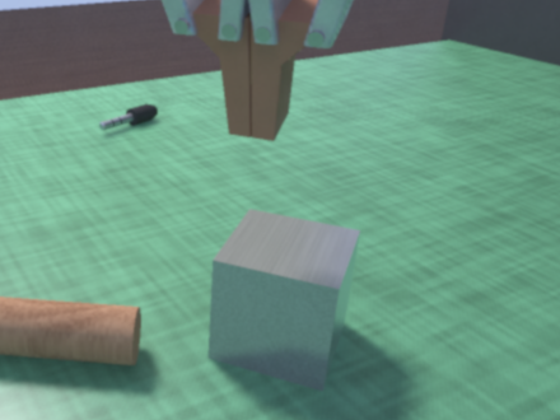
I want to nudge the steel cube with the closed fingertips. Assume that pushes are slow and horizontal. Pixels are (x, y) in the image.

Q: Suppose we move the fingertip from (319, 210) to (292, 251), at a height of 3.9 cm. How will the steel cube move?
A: It slides along with almost no turn.
